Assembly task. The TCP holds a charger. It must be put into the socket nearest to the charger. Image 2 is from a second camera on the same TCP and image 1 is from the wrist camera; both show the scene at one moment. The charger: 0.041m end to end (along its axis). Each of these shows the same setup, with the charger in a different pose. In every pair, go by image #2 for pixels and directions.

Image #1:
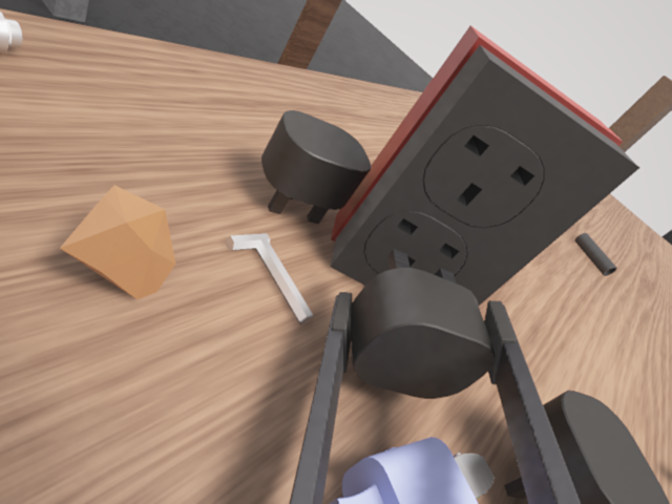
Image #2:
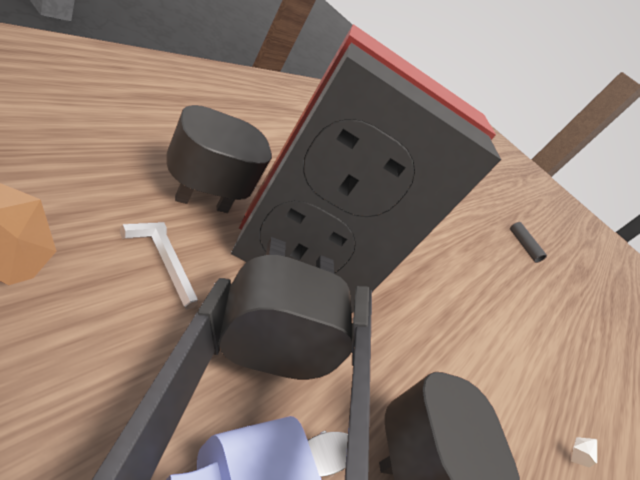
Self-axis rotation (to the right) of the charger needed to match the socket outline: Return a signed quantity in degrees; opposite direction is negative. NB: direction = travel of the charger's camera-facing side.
2
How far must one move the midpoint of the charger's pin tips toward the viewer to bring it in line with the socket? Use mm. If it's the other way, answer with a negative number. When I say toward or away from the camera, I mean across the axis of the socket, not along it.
-0.2
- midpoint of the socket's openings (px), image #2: (306, 241)
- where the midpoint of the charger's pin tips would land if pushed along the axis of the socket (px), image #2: (298, 239)

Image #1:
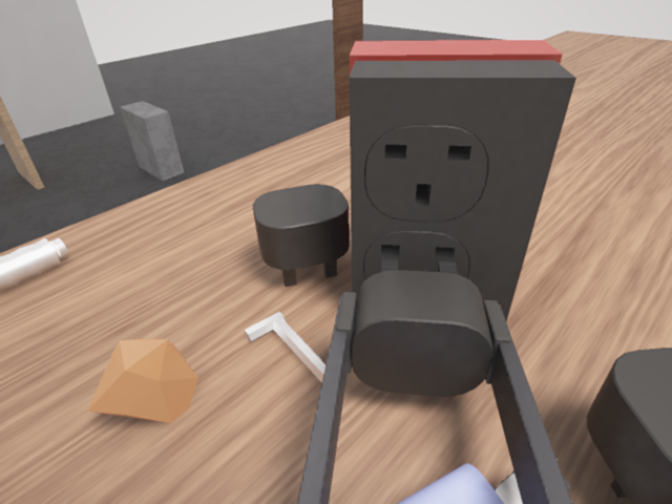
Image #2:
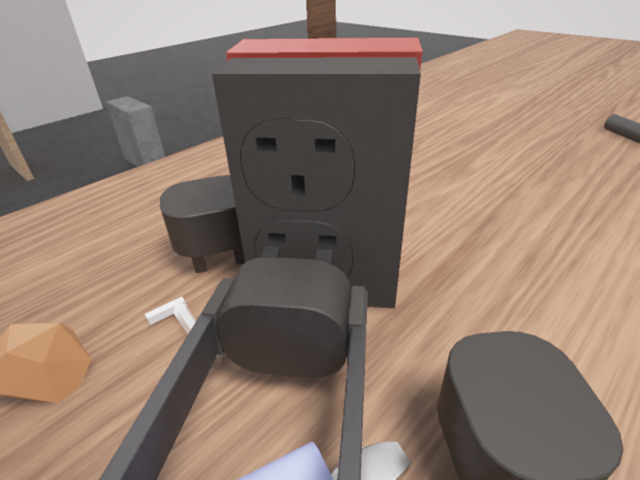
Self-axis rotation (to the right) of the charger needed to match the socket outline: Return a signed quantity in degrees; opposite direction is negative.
0
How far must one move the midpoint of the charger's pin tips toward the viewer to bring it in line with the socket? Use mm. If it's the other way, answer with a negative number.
0.0
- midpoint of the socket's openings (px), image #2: (303, 256)
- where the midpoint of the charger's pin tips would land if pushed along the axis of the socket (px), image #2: (303, 256)

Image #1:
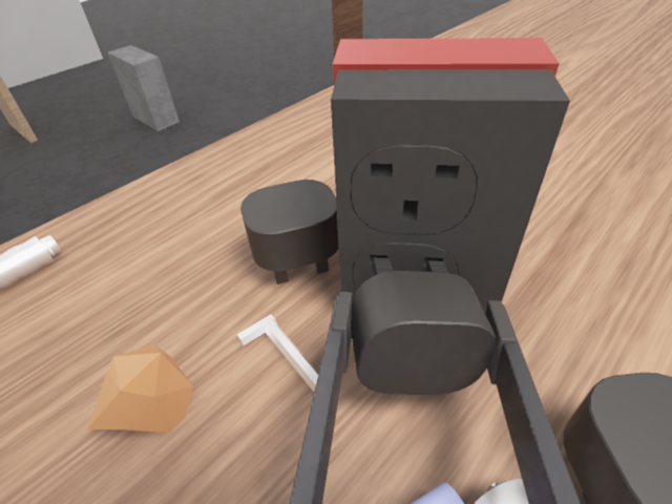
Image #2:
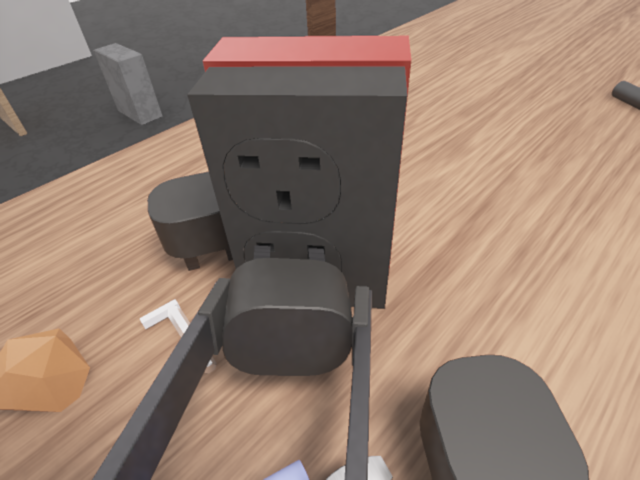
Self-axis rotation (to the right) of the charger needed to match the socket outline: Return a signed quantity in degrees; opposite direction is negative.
-10
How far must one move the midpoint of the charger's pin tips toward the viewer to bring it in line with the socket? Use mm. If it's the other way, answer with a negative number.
-3.4
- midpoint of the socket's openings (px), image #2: (292, 263)
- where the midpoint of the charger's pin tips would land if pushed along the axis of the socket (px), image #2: (289, 257)

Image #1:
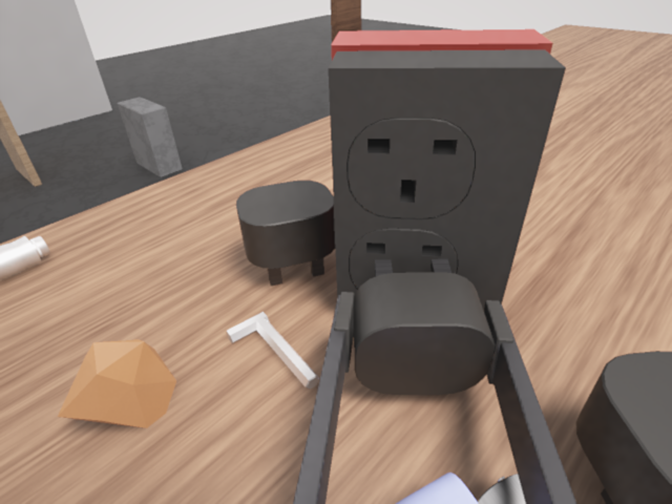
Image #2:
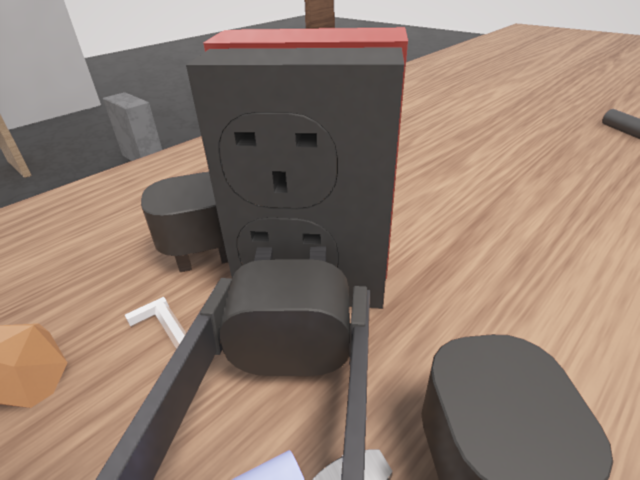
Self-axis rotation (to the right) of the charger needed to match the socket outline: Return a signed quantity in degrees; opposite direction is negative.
0
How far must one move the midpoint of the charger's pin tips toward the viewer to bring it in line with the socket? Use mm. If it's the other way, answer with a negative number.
2.6
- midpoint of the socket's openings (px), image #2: (287, 255)
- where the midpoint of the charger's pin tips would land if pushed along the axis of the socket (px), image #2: (294, 262)

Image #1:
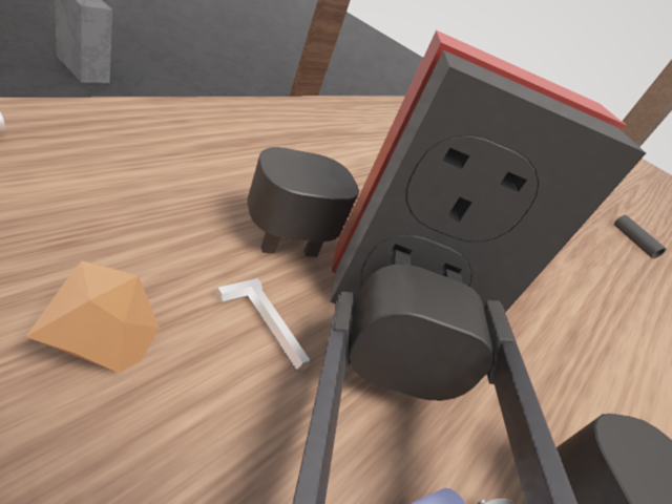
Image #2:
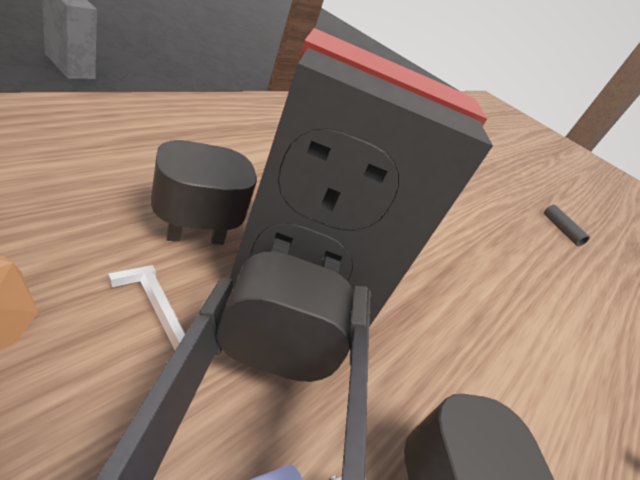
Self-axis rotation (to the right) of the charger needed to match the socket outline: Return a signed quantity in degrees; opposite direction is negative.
0
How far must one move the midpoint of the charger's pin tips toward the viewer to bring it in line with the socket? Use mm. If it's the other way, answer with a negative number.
0.1
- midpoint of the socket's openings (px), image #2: (300, 264)
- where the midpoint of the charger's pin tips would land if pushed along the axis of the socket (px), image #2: (300, 264)
